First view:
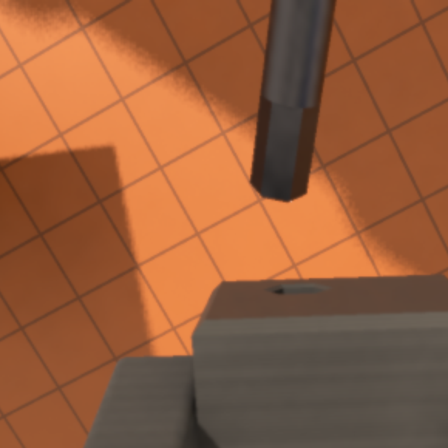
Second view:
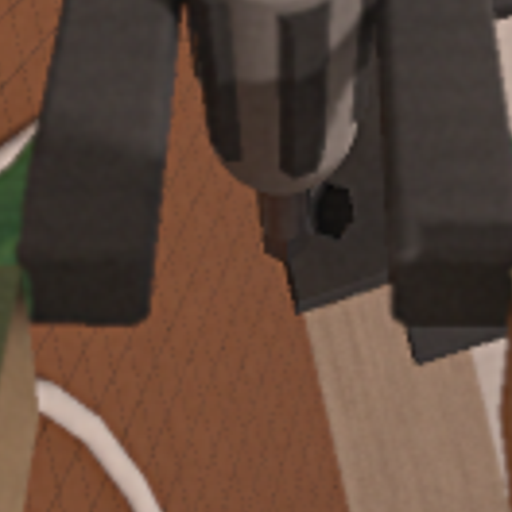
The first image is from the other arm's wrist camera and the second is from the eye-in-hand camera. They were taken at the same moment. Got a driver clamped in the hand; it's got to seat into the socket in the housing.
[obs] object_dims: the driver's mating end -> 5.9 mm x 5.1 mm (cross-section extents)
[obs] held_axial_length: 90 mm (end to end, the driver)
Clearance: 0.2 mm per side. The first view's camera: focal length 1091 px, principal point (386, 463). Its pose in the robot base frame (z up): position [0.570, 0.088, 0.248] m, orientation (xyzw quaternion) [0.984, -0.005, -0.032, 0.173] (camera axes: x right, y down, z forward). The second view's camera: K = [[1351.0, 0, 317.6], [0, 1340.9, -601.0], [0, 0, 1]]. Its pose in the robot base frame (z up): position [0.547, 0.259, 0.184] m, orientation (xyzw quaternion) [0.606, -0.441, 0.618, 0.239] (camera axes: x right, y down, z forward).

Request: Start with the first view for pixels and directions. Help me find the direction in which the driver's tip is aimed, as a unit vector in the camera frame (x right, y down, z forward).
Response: [-0.19, 0.78, 0.59]
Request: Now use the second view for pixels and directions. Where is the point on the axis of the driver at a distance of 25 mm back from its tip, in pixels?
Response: (282, 169)
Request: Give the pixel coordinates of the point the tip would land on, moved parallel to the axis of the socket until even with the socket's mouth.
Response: (305, 234)
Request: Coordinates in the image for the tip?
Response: (284, 236)
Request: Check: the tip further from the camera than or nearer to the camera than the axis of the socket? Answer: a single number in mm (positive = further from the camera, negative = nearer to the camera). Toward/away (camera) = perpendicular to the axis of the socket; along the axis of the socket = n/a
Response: +3.2
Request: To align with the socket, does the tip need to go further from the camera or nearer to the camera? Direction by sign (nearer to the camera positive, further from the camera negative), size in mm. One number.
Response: +3.2
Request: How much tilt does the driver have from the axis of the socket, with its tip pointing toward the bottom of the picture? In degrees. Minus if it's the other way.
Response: +14
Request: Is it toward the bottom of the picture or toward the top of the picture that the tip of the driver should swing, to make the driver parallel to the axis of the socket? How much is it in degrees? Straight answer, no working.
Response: 14° up
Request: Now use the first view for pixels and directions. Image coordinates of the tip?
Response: (277, 191)
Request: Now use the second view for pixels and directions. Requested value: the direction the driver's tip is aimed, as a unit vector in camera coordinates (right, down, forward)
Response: [-0.01, 0.72, 0.69]
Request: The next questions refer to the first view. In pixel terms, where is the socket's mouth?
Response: (297, 288)
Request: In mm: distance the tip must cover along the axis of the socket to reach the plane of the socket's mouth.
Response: 9.4 mm
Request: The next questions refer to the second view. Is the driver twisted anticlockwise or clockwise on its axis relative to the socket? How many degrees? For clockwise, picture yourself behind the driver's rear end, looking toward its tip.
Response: 5° clockwise
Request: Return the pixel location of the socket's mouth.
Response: (328, 210)
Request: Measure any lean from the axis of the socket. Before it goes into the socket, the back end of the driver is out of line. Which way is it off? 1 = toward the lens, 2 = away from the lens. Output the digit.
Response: 1
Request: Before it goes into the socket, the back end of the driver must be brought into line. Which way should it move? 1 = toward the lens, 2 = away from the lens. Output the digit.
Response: 2
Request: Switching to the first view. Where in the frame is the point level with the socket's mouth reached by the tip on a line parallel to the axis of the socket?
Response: (282, 283)
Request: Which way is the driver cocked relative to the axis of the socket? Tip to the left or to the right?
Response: left
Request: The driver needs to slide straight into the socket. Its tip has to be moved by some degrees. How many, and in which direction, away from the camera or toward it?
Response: 20 degrees, toward the camera.
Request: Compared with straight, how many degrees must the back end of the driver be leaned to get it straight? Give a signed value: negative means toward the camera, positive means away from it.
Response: +20°
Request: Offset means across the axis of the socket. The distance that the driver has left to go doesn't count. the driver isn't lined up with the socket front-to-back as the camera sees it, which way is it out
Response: back, away from the camera
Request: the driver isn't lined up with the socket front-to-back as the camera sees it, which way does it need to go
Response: forward, toward the camera
